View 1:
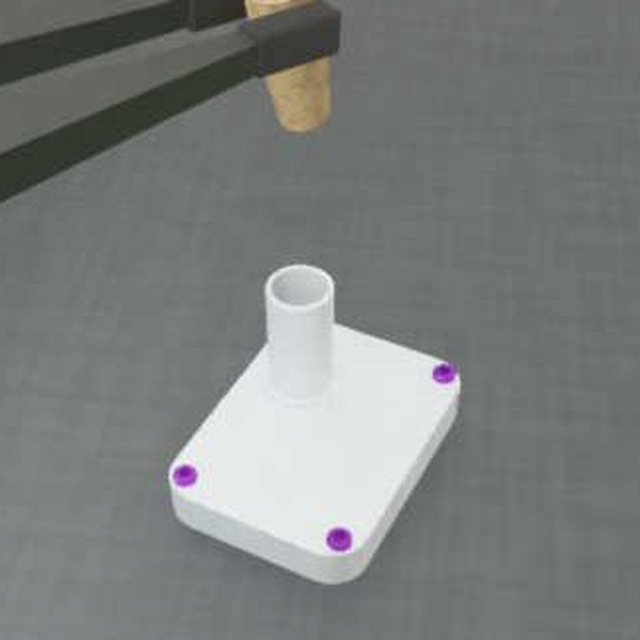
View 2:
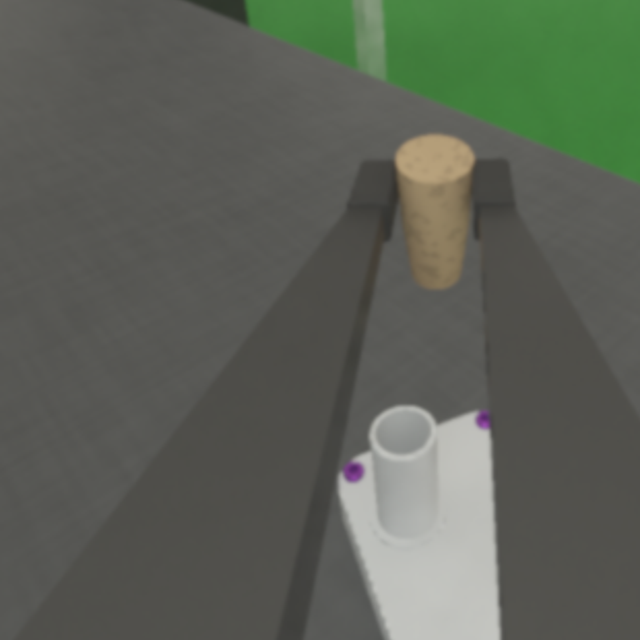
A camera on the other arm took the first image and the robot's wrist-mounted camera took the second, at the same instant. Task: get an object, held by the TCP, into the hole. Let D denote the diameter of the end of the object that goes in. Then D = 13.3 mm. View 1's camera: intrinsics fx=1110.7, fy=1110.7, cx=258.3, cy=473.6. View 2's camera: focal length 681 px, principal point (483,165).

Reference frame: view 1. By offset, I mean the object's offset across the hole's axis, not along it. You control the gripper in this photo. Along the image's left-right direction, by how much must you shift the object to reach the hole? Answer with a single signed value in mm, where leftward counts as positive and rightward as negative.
+1.6 mm

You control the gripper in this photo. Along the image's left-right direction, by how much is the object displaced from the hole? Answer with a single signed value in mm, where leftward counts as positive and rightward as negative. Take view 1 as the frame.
-1.6 mm

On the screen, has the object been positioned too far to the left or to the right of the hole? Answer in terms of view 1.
It has been positioned too far to the right.

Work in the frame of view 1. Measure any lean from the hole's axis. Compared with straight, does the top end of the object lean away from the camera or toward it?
toward

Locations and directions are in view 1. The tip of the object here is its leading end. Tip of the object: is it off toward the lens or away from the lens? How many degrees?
Away from the lens, 7.2°

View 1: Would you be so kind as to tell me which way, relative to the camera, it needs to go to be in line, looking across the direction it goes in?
Away from the camera

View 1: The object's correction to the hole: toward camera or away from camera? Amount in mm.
Away from camera, 10.8 mm.

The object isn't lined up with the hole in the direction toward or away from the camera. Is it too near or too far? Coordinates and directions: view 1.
Too near

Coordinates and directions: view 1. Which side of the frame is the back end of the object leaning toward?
Left

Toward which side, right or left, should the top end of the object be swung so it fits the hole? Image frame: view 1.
right

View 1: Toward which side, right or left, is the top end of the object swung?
left
